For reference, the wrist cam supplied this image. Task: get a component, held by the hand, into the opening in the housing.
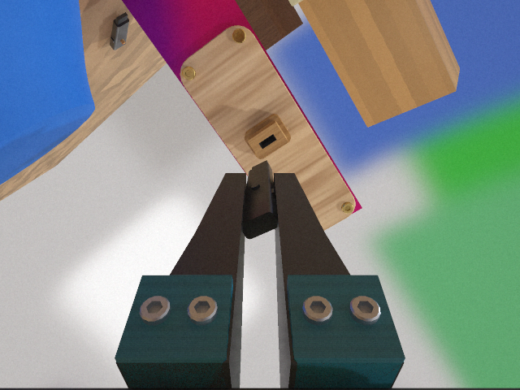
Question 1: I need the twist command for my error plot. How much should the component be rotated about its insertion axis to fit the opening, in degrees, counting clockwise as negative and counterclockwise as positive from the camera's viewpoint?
6°
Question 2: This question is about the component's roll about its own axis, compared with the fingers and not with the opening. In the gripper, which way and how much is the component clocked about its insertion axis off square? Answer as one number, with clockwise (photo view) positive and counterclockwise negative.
-27°
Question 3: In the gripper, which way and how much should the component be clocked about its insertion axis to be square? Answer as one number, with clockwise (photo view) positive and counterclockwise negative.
27°
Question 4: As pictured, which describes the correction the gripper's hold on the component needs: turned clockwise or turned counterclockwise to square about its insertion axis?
It needs to be turned clockwise.
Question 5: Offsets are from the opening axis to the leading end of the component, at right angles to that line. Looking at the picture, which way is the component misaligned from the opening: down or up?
Down
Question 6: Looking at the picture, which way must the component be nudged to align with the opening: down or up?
Up
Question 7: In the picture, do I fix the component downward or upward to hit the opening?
Fix it upward in the picture.
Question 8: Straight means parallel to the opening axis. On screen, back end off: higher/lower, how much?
Lower, 4°
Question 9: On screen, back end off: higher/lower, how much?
Lower, 4°
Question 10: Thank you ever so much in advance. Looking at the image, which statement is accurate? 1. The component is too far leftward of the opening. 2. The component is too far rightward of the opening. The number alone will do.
1
